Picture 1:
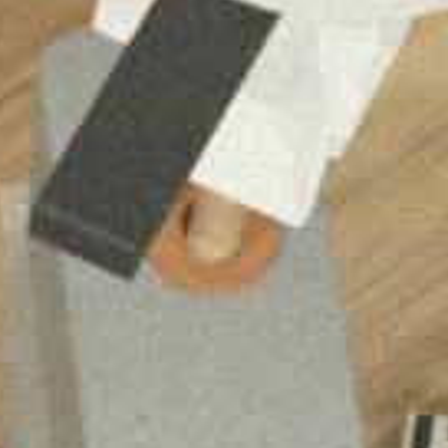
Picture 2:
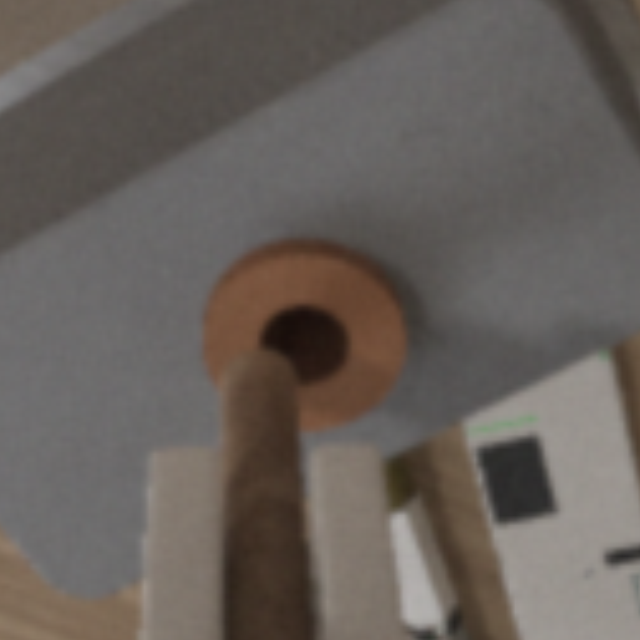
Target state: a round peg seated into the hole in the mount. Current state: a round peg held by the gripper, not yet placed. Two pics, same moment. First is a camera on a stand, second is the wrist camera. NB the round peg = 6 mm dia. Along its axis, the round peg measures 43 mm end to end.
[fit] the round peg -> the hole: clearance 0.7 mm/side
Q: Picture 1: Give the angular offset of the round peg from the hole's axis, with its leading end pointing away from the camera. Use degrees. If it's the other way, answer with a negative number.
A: -2.5
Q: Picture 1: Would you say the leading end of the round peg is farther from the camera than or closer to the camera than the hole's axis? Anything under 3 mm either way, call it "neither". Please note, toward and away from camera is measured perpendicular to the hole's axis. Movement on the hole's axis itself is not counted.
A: closer
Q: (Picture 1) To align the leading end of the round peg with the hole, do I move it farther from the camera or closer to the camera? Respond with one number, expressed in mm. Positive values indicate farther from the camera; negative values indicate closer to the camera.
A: 3.9
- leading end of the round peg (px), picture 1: (212, 240)
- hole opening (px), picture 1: (210, 223)
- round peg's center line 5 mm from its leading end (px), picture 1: (218, 217)
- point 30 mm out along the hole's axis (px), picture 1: (230, 87)
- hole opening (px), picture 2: (303, 345)
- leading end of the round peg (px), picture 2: (258, 380)
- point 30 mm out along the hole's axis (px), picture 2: (299, 584)
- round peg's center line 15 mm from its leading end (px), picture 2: (263, 498)
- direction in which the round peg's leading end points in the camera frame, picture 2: [-0.04, -0.44, 0.90]
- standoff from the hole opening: 2.6 mm
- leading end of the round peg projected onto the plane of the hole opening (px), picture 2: (259, 363)
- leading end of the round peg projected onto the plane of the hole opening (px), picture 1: (210, 251)
